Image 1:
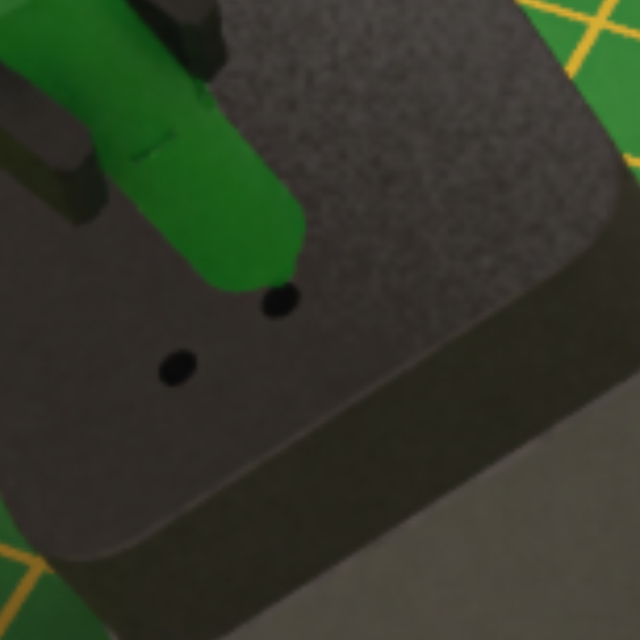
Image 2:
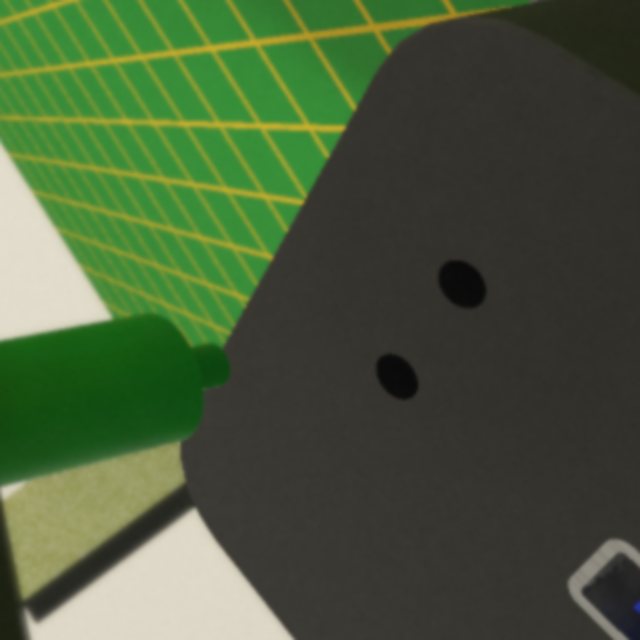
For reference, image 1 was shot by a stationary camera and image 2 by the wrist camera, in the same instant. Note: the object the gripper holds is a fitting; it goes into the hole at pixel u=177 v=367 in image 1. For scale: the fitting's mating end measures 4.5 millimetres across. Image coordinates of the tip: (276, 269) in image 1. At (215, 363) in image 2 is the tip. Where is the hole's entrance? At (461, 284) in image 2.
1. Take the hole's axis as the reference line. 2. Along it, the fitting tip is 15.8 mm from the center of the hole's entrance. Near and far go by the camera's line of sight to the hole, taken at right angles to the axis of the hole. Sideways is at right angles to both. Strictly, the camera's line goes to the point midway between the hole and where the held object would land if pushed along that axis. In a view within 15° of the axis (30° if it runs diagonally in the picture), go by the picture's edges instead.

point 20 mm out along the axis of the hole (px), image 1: (100, 275)
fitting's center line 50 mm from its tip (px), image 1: (76, 46)
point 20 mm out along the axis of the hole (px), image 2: (327, 337)
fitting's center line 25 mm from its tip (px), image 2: (16, 408)
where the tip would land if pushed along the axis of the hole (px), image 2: (315, 325)
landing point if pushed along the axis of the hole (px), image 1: (334, 343)
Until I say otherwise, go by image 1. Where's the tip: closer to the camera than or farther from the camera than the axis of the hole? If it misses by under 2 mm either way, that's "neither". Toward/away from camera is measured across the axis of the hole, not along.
closer
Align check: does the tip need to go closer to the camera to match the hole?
no
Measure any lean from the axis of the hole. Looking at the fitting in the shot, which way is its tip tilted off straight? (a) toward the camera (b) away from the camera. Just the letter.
b
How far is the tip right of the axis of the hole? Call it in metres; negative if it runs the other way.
0.0154
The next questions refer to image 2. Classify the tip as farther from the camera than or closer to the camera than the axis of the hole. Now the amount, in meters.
farther, 0.0193 m
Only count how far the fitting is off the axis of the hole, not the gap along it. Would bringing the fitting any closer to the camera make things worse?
No
